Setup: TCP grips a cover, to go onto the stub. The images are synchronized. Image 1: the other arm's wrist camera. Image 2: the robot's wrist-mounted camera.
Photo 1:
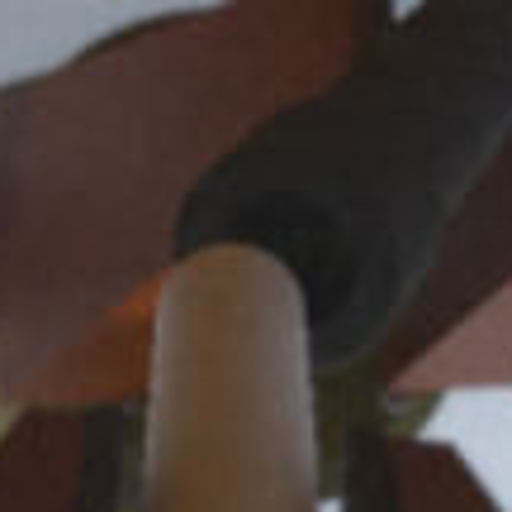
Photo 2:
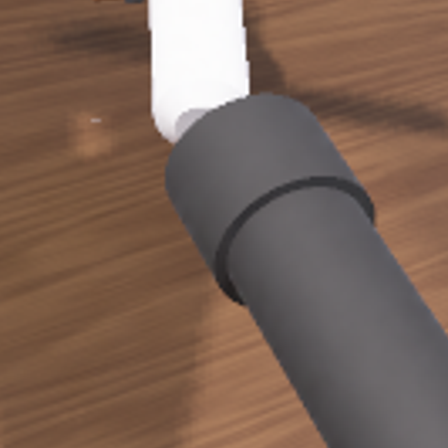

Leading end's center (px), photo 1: (283, 263)
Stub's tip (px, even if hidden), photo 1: (230, 300)
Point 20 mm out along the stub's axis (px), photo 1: (230, 178)
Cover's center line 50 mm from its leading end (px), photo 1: (476, 50)
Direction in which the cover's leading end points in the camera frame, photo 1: [-0.35, 0.25, -0.90]
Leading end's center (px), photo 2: (243, 159)
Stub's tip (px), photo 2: (204, 128)
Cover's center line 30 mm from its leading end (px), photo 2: (405, 418)
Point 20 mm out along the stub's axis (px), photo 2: (216, 310)
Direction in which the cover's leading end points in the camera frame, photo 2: [-0.51, -0.66, 0.55]
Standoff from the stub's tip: 2.9 mm
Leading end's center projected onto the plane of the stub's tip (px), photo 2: (241, 135)
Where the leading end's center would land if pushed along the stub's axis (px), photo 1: (284, 282)

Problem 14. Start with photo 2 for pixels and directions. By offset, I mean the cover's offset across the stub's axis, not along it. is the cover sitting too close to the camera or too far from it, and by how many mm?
too far from the camera, 1.1 mm

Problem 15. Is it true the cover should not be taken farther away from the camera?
Yes

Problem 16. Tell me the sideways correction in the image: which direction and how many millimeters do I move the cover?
Left, 3.0 mm

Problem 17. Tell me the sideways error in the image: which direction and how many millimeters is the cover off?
Right, 3.0 mm

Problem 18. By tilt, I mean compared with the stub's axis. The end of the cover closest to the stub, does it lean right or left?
It leans left.

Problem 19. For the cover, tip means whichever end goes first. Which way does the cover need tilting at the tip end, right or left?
Right

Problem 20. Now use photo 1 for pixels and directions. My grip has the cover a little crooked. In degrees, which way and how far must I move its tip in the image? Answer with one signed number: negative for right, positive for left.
-19°

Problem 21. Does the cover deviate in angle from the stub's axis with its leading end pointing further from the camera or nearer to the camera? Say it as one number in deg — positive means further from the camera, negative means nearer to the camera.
-2

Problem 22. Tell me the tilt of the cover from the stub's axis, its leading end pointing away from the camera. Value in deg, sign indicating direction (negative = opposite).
-2

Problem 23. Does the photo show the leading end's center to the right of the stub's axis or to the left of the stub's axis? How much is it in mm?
Right, 3.0 mm

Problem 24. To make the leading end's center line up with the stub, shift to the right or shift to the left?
Left
